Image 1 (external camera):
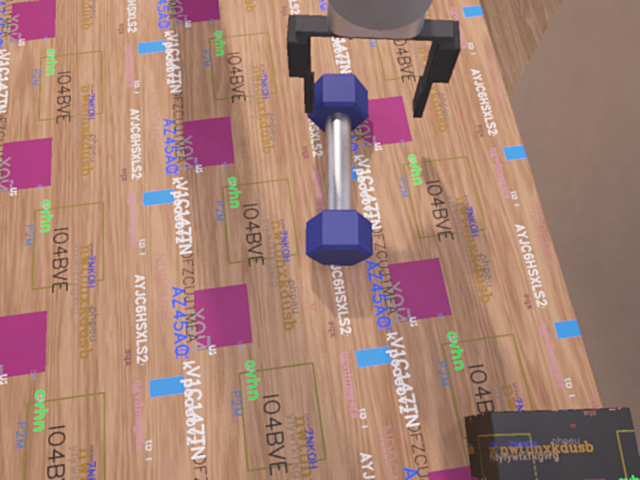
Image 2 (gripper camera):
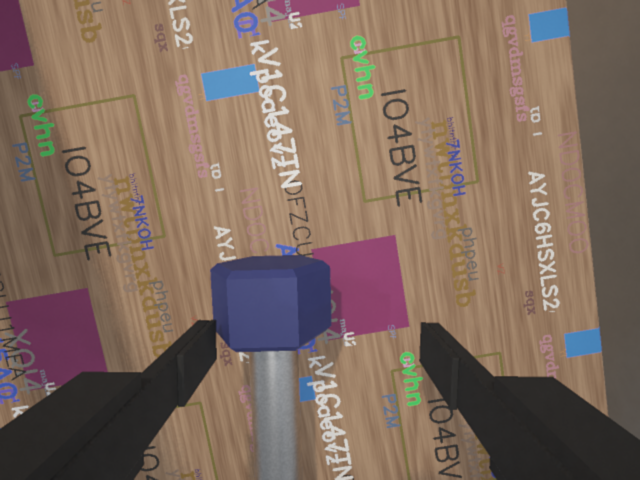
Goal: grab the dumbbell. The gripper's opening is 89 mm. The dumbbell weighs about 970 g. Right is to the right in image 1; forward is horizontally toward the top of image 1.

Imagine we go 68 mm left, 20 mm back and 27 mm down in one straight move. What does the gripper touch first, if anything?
The dumbbell
